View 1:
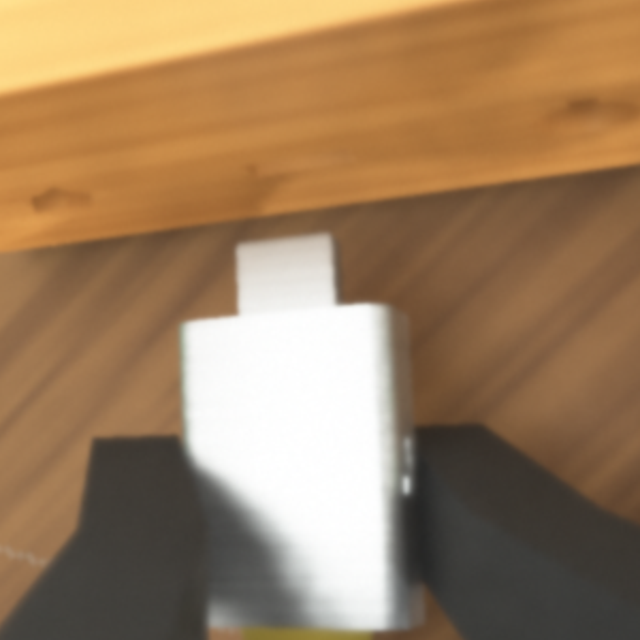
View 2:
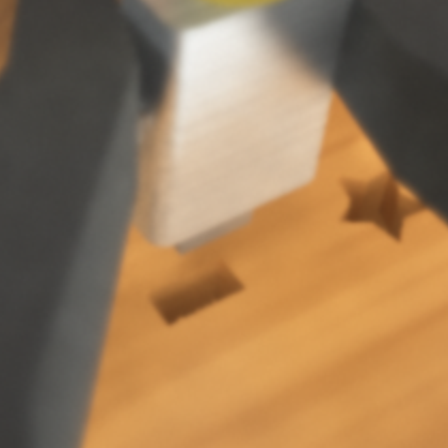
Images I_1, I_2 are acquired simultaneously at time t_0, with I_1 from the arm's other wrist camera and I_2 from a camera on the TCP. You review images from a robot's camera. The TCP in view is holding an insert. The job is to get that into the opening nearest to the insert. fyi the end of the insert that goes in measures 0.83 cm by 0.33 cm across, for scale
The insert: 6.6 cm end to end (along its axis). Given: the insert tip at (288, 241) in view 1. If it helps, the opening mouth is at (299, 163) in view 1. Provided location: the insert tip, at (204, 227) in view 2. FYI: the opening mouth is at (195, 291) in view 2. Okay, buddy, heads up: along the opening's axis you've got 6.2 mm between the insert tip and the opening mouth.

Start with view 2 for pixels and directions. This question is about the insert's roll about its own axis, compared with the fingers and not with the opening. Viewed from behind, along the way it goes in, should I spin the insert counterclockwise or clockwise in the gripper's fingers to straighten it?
clockwise
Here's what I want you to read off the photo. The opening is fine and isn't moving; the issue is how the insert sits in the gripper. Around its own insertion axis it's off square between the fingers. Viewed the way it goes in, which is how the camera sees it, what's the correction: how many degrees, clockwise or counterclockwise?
26.2 degrees clockwise
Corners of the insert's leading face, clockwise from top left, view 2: (161, 231), (228, 200), (248, 223), (180, 255)
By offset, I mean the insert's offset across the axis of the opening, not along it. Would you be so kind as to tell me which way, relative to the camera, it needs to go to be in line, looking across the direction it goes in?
Toward the camera
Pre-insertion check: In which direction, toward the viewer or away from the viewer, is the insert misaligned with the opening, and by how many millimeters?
Away from the viewer, 3 mm
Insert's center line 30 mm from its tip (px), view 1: (304, 590)
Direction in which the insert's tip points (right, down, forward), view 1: [-0.02, -0.99, 0.12]
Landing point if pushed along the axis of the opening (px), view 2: (199, 268)
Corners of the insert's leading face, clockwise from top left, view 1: (239, 243), (328, 232), (337, 239), (250, 250)
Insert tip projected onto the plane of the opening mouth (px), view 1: (284, 172)
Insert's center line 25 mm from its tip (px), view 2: (231, 36)
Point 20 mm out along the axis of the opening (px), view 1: (313, 395)
